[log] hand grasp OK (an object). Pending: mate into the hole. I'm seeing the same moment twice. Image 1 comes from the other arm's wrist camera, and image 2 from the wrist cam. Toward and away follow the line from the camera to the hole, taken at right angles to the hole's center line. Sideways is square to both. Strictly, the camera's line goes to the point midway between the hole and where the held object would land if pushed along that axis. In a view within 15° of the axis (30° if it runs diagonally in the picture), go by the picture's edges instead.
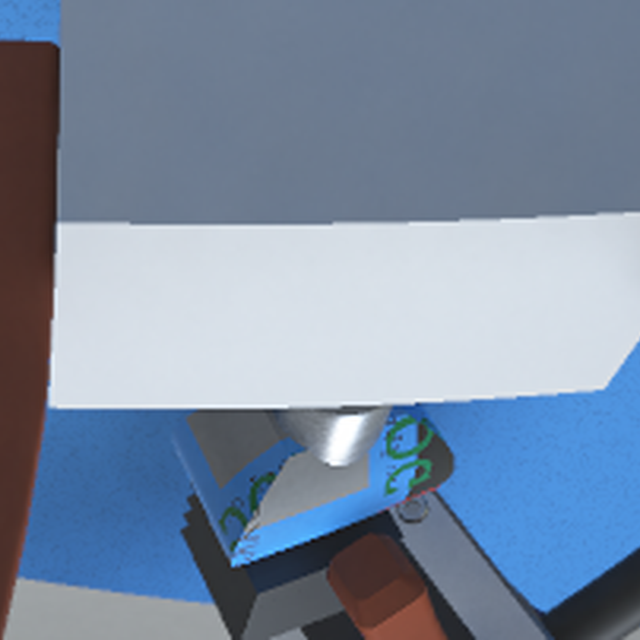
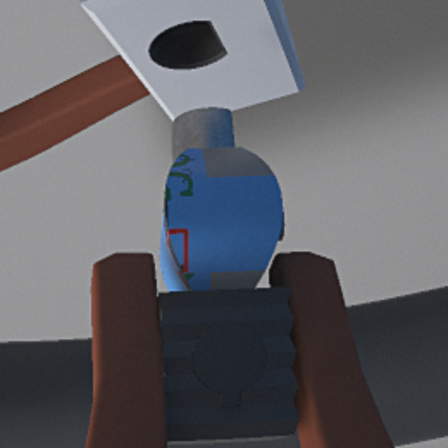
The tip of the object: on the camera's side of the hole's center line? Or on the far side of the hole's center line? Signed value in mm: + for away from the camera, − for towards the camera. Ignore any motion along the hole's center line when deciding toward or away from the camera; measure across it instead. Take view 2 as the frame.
0
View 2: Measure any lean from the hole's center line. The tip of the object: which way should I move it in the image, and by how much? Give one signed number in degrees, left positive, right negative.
5.4°
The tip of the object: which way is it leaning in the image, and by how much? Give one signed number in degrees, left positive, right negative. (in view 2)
-5.4°
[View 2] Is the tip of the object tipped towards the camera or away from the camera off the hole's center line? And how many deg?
towards, 0.5 degrees
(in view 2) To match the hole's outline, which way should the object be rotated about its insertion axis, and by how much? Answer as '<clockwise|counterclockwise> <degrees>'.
counterclockwise 20.1
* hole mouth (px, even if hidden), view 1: [373, 290]
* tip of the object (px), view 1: [343, 366]
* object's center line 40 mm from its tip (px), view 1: [276, 562]
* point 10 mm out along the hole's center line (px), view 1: [348, 350]
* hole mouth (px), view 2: [192, 46]
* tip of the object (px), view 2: [207, 123]
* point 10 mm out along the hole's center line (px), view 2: [203, 105]
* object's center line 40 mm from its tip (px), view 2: [223, 420]
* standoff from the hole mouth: 13 mm
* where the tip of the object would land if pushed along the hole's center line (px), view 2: [192, 46]
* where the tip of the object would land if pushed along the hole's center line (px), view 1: [374, 289]
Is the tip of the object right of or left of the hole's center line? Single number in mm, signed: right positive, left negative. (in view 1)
0
